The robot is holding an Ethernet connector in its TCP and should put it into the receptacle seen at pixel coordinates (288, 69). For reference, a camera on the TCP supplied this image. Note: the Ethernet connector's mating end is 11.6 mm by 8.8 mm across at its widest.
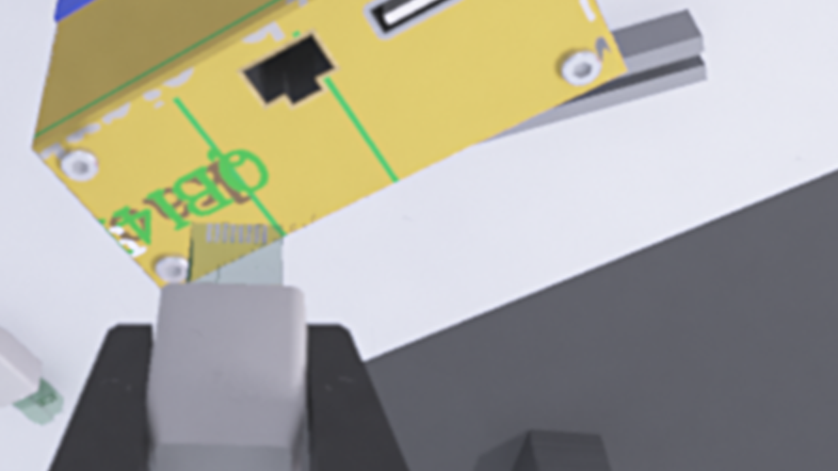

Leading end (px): [237, 242]
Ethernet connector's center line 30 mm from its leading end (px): [227, 417]
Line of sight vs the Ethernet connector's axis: 40°
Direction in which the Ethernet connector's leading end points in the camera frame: [0.02, -0.69, 0.73]
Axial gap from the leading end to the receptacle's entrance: 3.2 cm
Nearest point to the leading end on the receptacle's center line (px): [297, 208]
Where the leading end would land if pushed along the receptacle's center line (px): [236, 102]
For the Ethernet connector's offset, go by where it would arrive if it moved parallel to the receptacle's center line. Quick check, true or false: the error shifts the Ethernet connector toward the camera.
False
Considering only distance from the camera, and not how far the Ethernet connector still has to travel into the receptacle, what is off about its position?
It is too far from the camera
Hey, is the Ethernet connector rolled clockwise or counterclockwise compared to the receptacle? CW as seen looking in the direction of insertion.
Clockwise
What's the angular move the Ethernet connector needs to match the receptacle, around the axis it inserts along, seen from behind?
33 degrees counterclockwise
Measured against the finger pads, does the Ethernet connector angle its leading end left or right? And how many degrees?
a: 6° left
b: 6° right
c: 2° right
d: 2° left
c
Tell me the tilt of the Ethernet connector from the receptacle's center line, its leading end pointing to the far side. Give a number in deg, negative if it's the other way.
0
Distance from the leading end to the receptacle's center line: 0.9 cm
